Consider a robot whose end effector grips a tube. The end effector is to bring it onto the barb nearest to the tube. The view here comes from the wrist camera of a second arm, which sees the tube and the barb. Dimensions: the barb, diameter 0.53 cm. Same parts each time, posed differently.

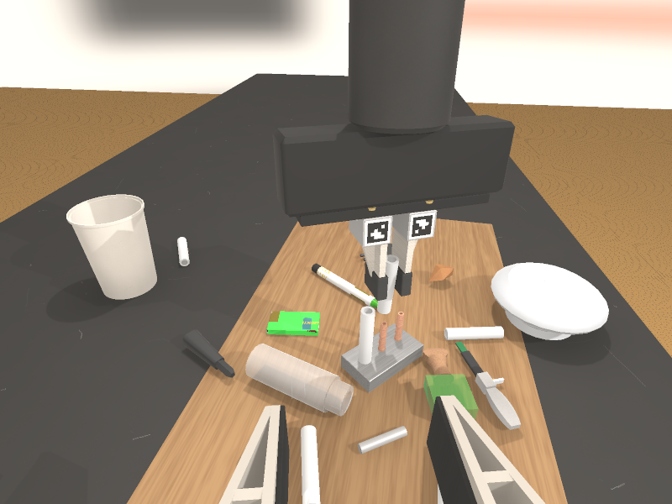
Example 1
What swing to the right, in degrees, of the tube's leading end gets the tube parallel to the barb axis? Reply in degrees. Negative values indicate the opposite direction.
2.4
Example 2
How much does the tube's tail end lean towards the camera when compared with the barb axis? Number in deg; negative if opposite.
5.8

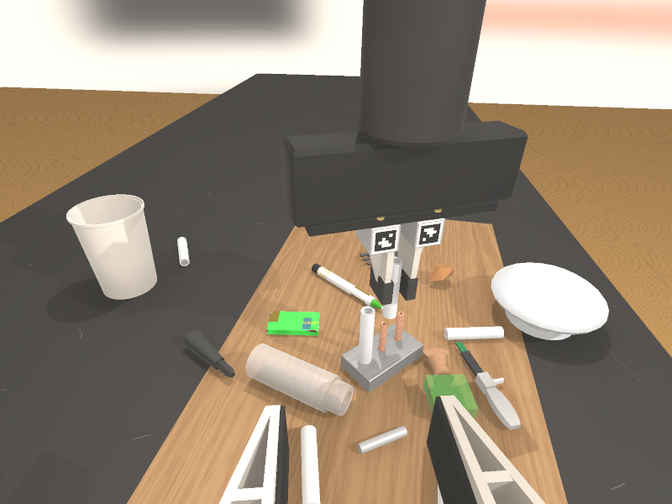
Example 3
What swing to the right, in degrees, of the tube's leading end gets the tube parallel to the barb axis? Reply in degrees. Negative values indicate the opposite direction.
0.0
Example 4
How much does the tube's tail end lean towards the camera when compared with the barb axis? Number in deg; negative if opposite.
0.0

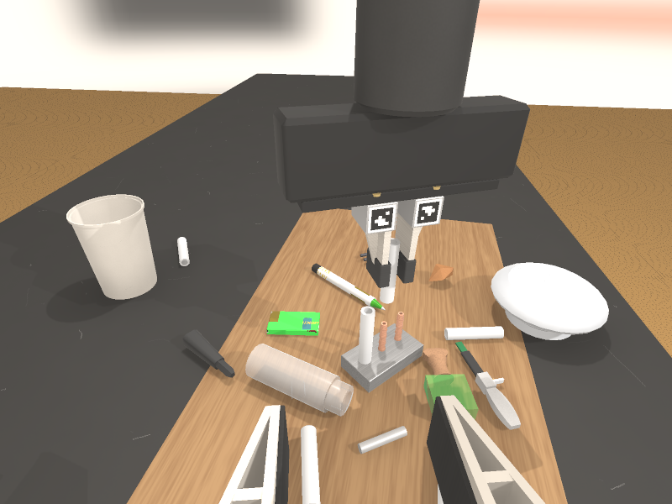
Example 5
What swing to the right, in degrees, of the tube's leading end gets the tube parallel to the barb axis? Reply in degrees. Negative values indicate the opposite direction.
0.0
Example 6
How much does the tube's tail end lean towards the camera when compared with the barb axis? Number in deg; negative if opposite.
0.0

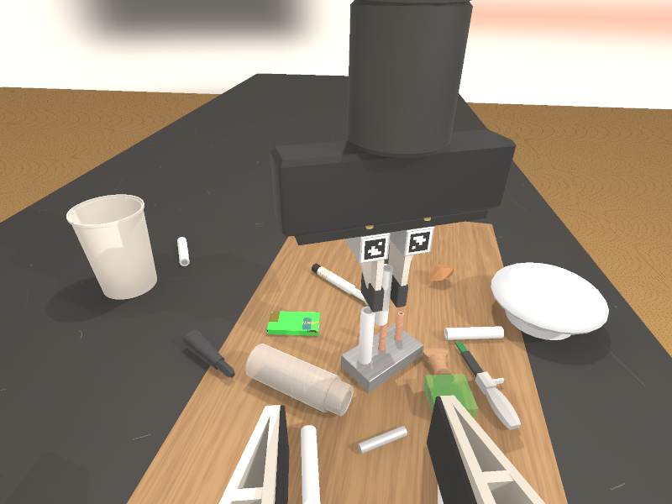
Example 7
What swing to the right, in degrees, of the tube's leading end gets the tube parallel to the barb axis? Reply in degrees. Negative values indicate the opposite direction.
0.0
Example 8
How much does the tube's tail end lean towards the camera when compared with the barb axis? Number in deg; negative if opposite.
0.1

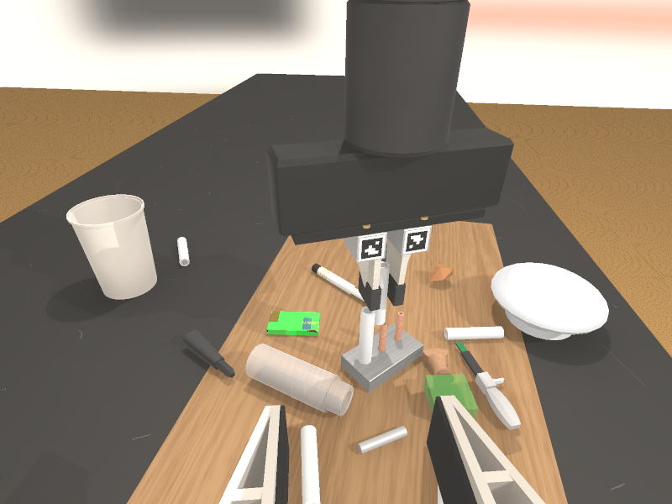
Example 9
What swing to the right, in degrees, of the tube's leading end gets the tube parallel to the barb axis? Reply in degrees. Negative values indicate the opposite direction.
-0.6
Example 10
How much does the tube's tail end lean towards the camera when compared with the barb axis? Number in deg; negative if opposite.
-3.9

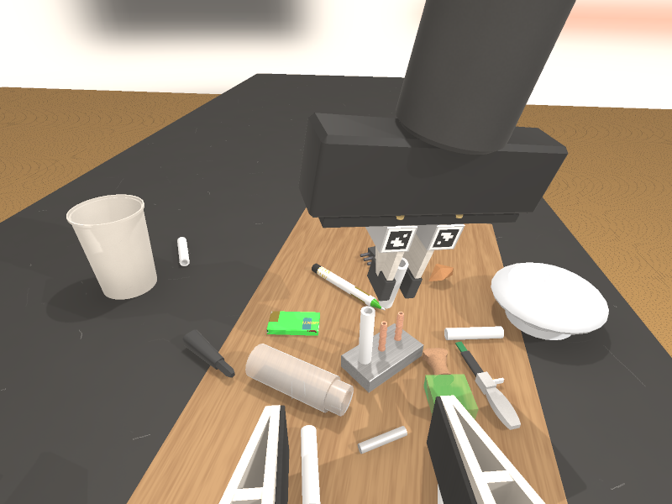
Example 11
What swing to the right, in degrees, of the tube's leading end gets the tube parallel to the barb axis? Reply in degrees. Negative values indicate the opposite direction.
8.4
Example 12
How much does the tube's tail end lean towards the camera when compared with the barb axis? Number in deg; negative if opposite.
18.0

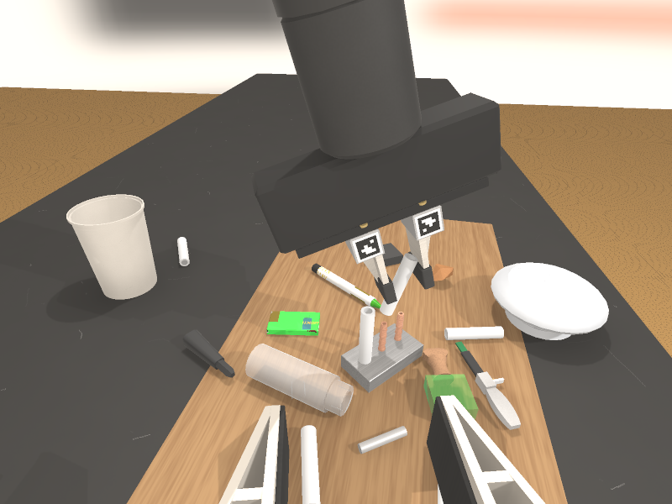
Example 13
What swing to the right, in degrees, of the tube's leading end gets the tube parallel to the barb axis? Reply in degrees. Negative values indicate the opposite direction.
16.4
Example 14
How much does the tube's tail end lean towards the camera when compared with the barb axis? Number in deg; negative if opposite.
-7.1

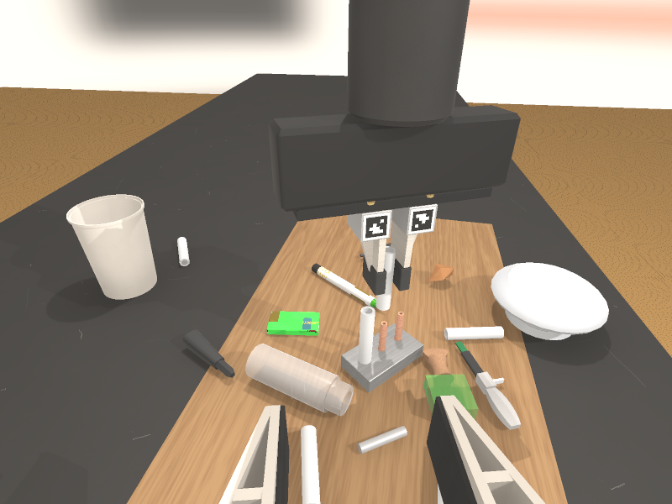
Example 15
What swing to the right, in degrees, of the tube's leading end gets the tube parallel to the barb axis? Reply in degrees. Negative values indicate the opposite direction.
0.0
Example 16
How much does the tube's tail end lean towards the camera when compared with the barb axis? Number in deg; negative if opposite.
0.0
